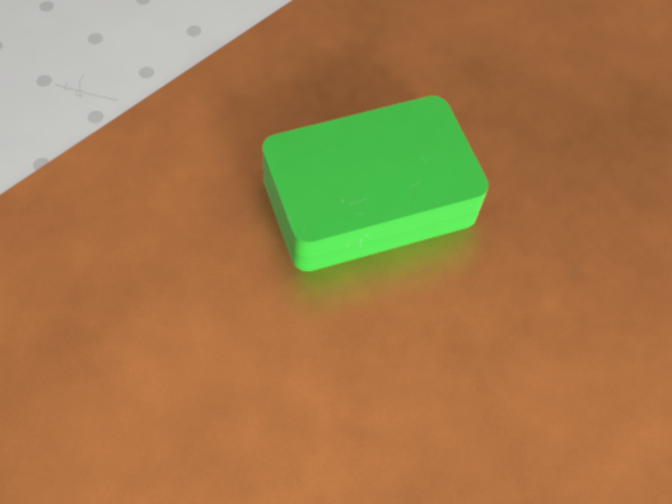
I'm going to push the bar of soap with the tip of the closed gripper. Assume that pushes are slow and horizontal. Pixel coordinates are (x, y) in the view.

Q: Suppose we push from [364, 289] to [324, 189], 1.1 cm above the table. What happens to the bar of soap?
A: It slides, and turns clockwise by about 20° (seen from above).
